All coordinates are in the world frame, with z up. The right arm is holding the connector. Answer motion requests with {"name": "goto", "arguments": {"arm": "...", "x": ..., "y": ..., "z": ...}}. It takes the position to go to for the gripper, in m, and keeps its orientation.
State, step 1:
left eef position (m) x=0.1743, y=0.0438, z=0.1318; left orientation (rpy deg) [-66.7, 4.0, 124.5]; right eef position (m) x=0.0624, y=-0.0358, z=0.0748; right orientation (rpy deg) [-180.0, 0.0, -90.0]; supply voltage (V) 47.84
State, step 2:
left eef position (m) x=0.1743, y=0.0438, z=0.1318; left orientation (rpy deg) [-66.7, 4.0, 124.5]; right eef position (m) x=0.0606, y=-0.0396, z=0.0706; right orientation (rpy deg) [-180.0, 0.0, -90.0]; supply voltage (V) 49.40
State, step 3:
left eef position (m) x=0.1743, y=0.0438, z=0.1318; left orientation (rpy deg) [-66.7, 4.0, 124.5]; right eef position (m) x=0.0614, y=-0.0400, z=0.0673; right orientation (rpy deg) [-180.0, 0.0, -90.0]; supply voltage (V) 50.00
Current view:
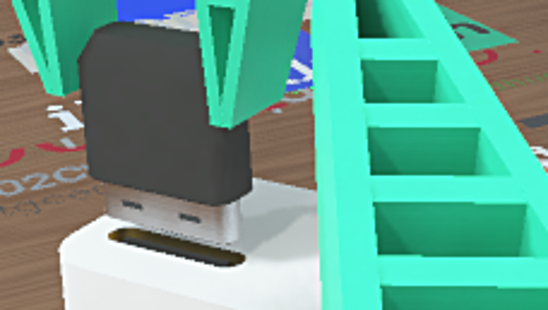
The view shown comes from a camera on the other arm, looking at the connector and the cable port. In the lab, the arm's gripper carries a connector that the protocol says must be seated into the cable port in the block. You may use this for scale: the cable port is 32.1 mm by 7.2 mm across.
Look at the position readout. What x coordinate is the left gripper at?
0.1743 m

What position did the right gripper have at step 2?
x=0.0606, y=-0.0396, z=0.0706

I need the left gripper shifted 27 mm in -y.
{"name": "goto", "arguments": {"arm": "left", "x": 0.1743, "y": 0.0168, "z": 0.1318}}

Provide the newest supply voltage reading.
50.00 V

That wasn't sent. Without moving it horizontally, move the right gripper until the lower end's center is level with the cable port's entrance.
{"name": "goto", "arguments": {"arm": "right", "x": 0.0614, "y": -0.0400, "z": 0.0625}}
